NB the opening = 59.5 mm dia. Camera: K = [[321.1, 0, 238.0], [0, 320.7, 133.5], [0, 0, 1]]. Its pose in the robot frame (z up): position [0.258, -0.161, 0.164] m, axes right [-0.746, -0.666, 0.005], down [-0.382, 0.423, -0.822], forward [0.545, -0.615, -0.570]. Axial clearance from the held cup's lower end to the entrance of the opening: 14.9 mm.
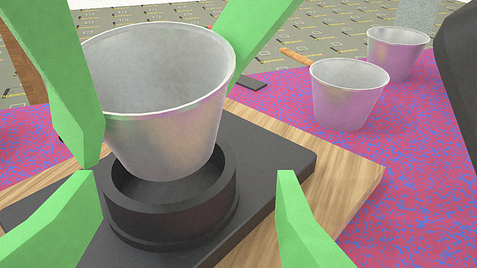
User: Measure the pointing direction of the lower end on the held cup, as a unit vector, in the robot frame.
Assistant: [0.11, -0.12, -0.99]
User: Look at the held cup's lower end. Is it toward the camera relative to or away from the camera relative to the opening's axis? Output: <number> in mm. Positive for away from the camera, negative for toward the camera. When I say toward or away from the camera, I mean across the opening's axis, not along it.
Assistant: -4.2
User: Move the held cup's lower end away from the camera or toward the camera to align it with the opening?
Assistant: away
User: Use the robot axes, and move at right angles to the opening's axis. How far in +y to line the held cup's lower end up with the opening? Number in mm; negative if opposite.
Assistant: -1.9
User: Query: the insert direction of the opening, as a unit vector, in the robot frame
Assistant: [0.00, 0.00, -1.00]
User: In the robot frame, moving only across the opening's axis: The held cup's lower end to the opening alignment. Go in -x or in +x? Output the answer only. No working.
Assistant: +x
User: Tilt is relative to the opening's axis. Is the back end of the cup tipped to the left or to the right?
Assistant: left
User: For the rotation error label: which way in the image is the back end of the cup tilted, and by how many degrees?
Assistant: Left, 2°
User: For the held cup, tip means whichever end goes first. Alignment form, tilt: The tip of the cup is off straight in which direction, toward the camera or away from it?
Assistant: The tip is off straight by 9° away from the camera.
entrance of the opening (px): (169,162)
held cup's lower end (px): (167,144)
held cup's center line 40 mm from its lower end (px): (153,76)
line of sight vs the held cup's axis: 45 degrees
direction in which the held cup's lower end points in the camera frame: [-0.01, 0.72, 0.70]
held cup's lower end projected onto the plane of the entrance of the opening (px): (171,167)
